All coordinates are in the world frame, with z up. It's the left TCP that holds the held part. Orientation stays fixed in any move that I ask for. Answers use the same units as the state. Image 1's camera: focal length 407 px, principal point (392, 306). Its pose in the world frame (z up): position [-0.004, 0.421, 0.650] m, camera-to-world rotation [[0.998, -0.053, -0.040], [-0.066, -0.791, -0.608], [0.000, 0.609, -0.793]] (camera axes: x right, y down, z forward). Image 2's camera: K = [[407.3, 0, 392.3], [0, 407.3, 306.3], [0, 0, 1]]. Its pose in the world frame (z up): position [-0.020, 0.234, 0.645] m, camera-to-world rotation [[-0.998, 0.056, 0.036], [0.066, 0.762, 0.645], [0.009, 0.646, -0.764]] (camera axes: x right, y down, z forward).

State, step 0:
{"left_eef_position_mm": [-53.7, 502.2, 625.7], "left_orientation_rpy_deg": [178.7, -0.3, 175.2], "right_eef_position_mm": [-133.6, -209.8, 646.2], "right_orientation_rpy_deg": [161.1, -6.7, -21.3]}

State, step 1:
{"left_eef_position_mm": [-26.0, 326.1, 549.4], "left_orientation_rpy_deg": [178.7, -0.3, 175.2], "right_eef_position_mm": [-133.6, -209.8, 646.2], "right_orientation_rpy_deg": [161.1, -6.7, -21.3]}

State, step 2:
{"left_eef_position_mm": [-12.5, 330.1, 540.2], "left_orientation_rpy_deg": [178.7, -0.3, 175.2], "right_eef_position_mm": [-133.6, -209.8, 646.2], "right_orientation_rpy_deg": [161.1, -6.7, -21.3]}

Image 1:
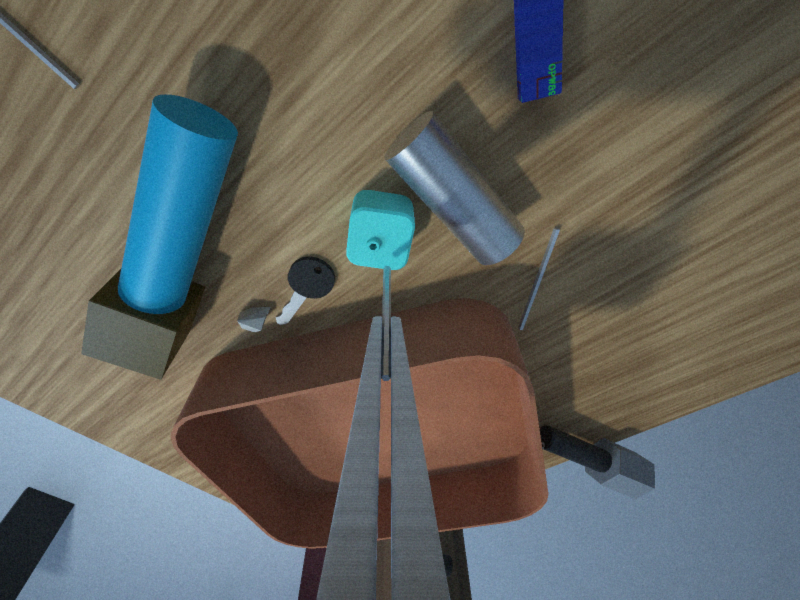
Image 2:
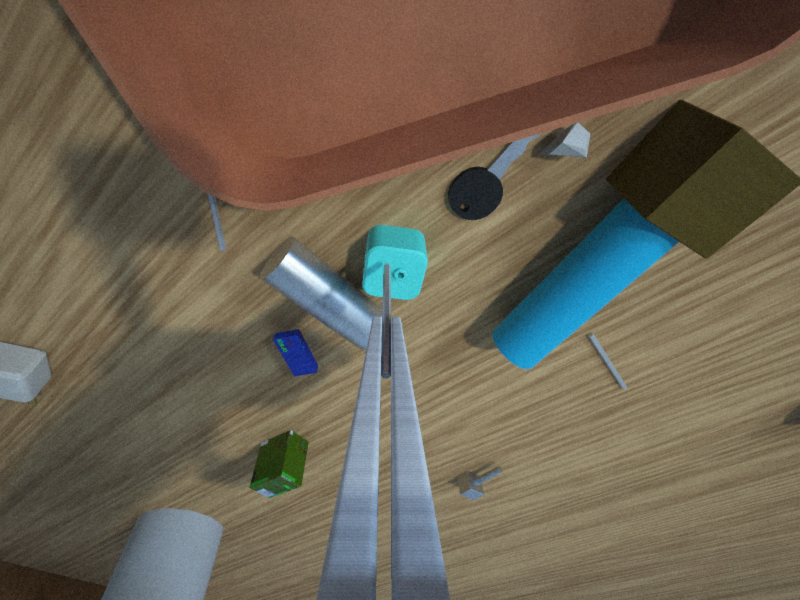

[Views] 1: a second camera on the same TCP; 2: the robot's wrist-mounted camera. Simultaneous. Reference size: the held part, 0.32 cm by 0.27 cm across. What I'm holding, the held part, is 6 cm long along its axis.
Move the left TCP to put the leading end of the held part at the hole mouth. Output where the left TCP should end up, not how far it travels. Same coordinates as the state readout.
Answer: [-17.8, 338.4, 536.1]
